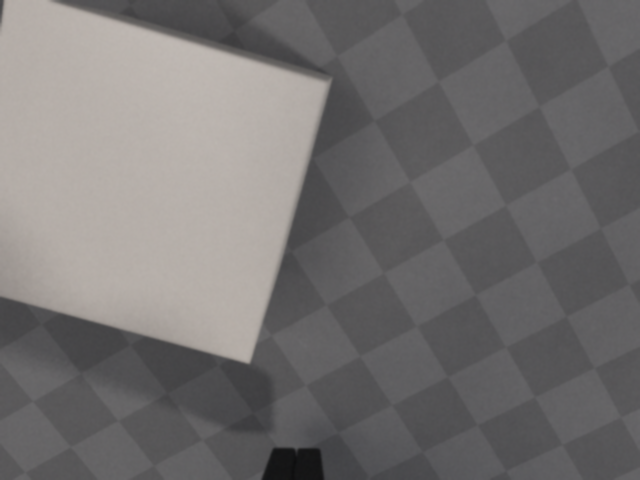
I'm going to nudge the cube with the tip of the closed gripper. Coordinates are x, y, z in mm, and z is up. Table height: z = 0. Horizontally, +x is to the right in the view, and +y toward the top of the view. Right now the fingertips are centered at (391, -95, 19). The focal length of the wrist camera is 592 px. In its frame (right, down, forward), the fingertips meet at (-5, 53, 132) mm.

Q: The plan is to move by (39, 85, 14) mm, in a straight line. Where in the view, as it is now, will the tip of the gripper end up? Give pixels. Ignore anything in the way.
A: (532, 91)

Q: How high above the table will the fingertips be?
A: 33 mm

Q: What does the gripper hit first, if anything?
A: Nothing
